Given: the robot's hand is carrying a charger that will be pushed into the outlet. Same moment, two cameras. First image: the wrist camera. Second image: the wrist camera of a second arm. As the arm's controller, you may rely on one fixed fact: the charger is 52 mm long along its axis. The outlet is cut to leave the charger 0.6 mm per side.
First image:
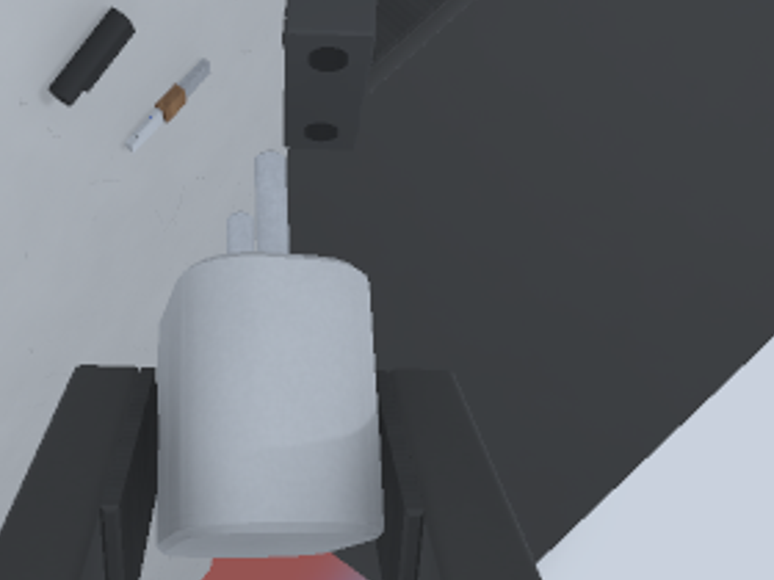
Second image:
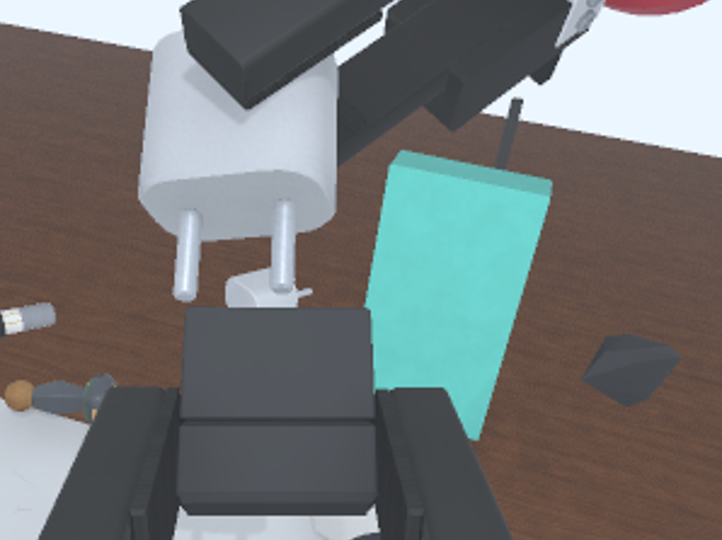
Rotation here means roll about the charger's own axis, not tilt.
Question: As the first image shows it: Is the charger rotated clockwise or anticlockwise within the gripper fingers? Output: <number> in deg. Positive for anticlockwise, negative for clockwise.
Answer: -14
